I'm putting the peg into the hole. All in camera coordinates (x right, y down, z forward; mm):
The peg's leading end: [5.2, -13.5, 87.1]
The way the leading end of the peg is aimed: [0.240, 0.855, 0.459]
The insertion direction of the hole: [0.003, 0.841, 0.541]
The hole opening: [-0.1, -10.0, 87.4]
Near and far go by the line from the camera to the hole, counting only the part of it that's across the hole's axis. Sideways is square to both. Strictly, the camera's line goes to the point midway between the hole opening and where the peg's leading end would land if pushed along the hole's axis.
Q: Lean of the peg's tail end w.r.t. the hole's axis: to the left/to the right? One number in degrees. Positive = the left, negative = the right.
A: 14
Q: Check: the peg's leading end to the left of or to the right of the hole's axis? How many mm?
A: right, 5.3 mm
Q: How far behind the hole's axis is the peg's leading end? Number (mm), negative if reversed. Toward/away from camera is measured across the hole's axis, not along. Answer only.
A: 1.8
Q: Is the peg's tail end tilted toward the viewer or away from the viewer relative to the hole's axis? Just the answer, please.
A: away
